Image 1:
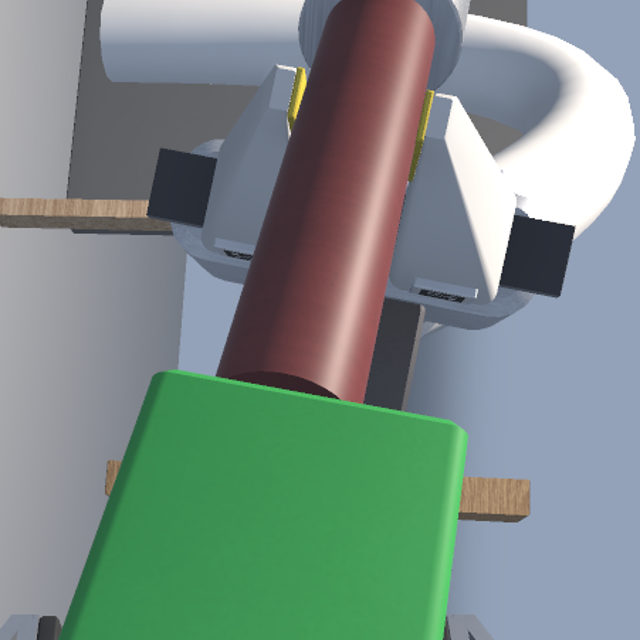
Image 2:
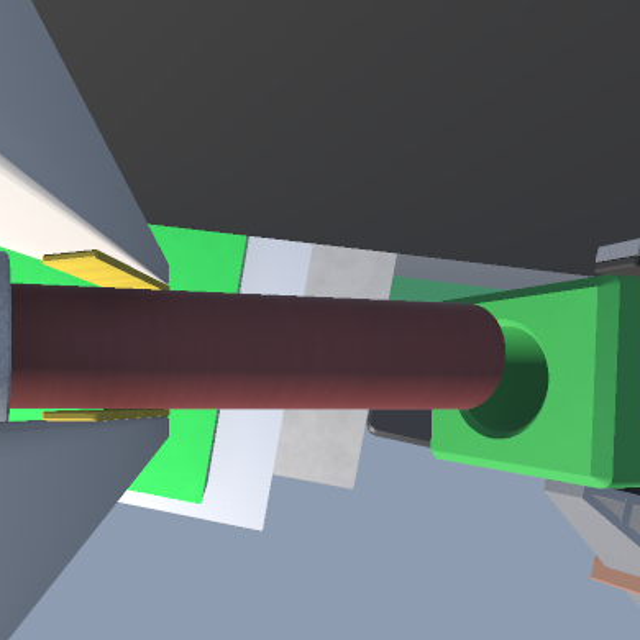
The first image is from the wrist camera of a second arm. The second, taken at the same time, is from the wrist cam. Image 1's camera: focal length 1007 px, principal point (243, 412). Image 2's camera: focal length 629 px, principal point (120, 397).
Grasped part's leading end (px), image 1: (281, 419)
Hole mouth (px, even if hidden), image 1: (300, 476)
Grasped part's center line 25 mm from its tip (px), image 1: (314, 292)
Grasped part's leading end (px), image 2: (462, 356)
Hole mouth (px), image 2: (496, 379)
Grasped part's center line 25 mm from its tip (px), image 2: (354, 354)
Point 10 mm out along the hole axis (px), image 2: (455, 379)
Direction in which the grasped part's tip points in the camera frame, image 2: [0.98, 0.01, 0.22]
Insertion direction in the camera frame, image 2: [0.98, 0.00, 0.22]
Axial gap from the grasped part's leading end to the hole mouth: 10 mm
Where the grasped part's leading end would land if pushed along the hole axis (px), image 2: (502, 357)
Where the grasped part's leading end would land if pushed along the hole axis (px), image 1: (267, 475)
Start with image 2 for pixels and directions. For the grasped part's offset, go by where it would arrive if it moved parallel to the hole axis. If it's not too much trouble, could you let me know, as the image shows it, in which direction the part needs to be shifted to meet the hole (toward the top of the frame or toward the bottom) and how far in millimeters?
Toward the bottom of the frame, 5 mm
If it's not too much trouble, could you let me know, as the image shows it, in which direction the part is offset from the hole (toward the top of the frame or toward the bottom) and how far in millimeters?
Toward the top of the frame, 5 mm
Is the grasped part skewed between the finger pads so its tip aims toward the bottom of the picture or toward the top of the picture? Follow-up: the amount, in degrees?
0.3° down
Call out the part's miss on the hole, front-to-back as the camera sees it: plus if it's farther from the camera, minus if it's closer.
-1 mm
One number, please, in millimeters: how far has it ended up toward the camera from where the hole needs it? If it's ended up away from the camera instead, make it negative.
+1 mm
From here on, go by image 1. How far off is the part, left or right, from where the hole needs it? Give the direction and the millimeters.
4 mm left
